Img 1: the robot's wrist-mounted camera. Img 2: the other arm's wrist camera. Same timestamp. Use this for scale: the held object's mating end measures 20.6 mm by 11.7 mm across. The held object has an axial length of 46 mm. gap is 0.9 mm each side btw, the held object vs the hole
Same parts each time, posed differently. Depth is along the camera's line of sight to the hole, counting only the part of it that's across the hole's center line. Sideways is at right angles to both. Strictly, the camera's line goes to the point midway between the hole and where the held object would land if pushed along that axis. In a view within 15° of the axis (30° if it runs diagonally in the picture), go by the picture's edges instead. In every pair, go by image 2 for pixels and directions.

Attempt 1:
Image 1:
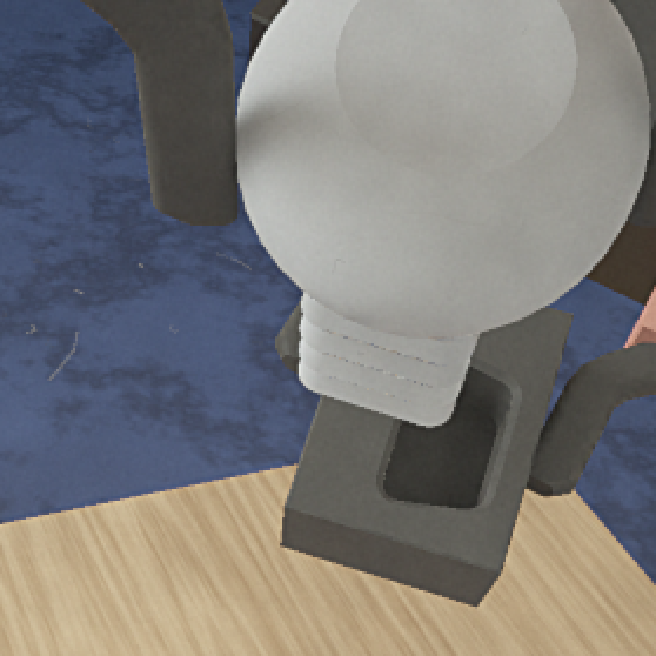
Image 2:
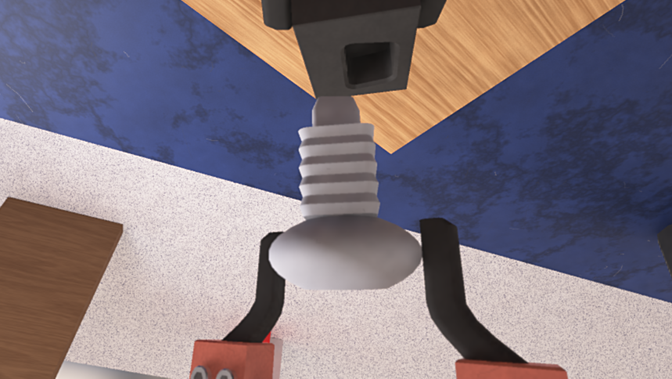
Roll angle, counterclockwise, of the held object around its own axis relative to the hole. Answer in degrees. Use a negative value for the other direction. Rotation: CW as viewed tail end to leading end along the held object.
-1

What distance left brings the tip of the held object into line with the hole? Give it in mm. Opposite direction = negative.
-10.0

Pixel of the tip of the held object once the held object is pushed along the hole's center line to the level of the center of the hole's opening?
(334, 67)

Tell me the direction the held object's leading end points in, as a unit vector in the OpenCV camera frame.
[-0.01, -0.96, 0.28]

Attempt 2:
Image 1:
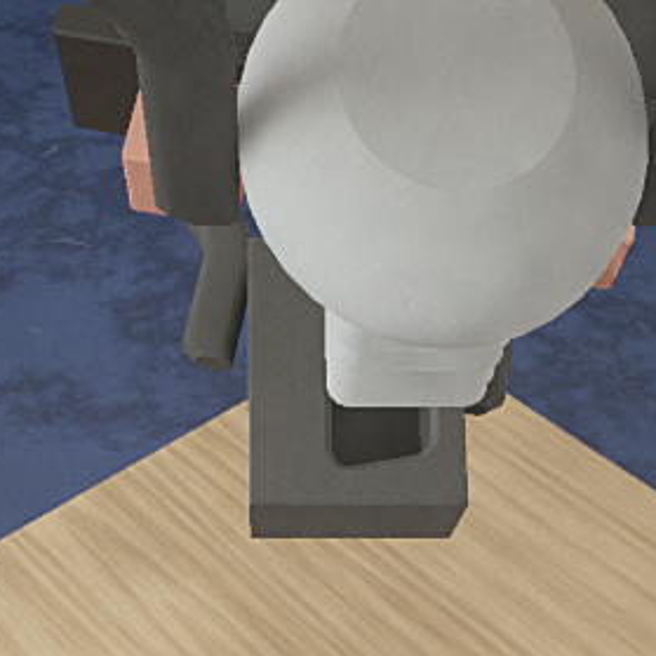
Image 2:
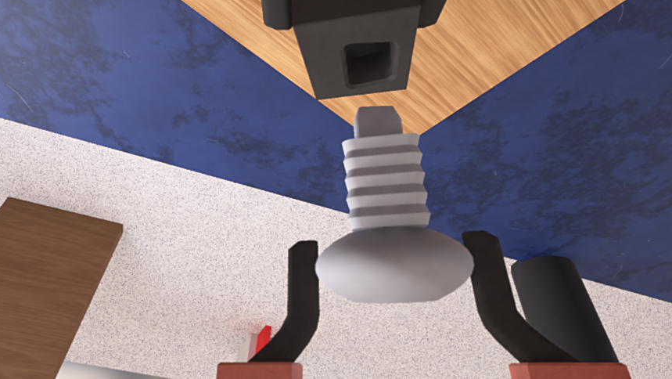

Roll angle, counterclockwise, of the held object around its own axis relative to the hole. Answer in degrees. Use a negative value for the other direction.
0

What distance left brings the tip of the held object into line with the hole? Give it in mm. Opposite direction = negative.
0.0

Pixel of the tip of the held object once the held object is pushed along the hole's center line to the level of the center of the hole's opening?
(370, 66)

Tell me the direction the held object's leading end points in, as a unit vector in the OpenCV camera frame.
[-0.04, -0.96, 0.29]

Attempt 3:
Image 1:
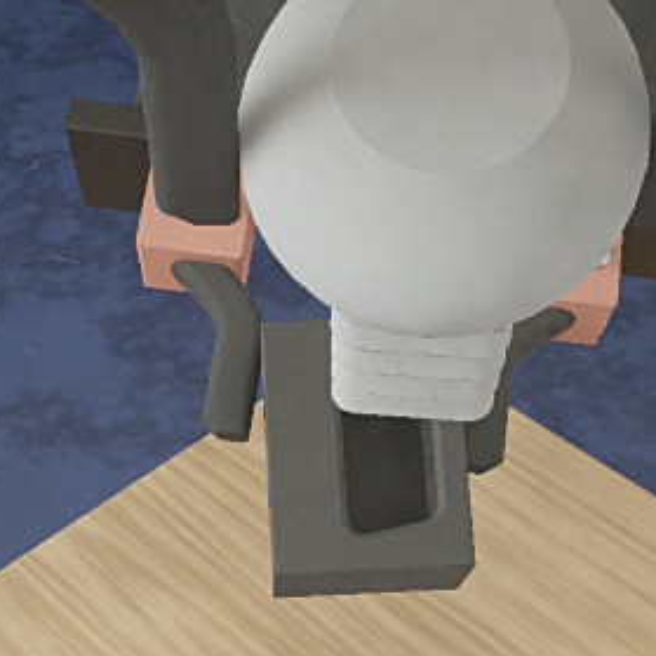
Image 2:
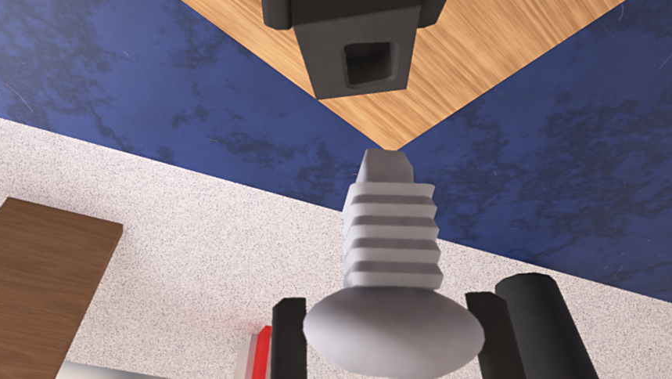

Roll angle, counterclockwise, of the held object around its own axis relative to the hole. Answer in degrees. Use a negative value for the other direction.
-9

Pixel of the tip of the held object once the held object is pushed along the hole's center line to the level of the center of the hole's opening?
(369, 60)

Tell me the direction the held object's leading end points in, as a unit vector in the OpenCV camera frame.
[0.04, -0.93, 0.37]

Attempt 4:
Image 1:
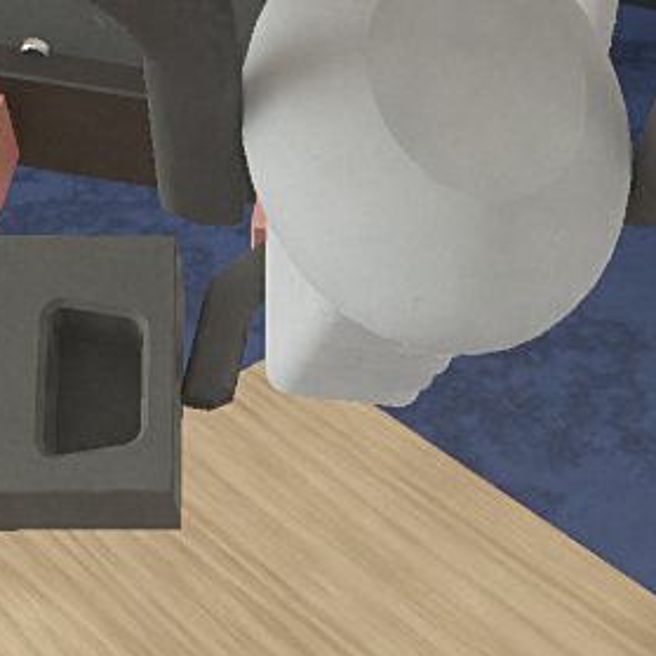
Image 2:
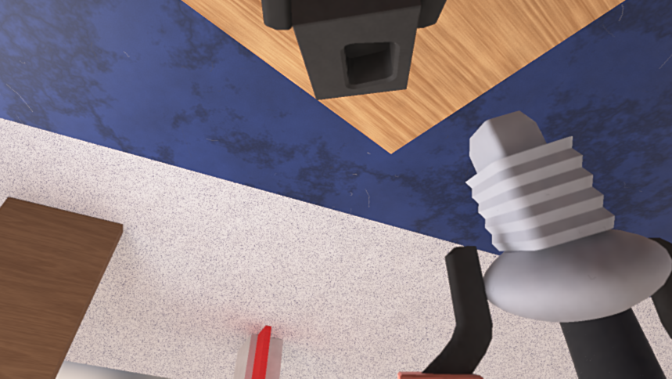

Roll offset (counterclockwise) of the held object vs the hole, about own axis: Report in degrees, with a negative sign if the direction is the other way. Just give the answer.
0

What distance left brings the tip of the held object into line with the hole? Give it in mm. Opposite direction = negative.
28.7

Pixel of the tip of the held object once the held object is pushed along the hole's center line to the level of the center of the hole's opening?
(480, 57)

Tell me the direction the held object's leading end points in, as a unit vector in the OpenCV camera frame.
[-0.28, -0.92, 0.26]
